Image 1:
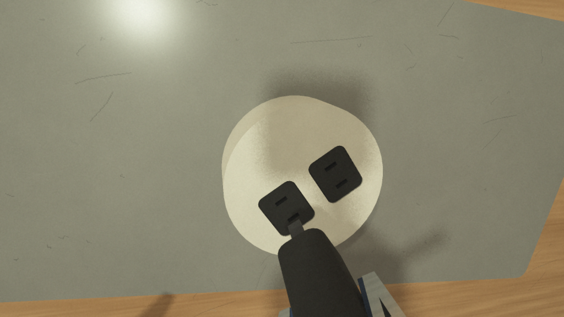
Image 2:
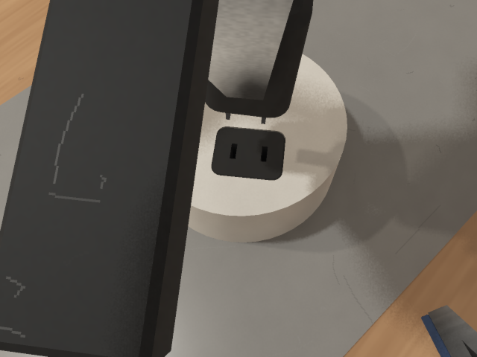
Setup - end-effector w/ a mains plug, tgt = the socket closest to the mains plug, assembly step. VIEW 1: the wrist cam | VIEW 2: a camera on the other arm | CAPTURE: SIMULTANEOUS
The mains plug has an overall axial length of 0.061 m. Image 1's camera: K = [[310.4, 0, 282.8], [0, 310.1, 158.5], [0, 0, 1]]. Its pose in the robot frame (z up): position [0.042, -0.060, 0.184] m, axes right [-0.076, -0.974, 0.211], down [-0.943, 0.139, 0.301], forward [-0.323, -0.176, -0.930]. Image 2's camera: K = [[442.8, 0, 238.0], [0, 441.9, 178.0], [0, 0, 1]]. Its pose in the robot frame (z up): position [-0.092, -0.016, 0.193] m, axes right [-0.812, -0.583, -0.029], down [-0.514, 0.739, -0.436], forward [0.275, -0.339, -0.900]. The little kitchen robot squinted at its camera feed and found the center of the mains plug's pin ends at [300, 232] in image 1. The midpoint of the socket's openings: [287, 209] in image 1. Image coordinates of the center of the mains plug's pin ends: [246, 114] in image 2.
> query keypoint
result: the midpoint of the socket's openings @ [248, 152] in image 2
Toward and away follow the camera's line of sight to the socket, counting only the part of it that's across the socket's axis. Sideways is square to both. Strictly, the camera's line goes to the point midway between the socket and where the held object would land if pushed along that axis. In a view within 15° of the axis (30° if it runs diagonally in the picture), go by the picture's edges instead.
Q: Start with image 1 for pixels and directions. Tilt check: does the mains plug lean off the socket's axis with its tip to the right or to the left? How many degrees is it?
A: right, 3 deg
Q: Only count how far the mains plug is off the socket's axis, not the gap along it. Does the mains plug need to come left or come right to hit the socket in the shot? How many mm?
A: Left, 0.9 mm
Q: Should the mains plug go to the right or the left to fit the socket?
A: It should go to the left.
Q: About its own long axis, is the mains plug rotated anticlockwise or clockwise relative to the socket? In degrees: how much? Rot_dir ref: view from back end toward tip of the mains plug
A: 0 deg
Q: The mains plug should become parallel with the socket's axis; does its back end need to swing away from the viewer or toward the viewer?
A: toward
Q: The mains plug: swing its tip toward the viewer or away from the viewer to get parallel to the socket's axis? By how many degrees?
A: away, 4 deg
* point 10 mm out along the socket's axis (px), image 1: [291, 218]
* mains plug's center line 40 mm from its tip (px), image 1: [327, 298]
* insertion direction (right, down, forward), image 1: [-0.21, -0.30, 0.93]
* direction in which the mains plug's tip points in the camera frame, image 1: [-0.18, -0.38, 0.91]
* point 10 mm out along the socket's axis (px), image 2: [248, 140]
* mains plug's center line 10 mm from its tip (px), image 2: [247, 99]
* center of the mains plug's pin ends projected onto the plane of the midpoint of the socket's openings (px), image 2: [247, 150]
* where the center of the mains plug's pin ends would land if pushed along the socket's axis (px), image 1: [288, 207]
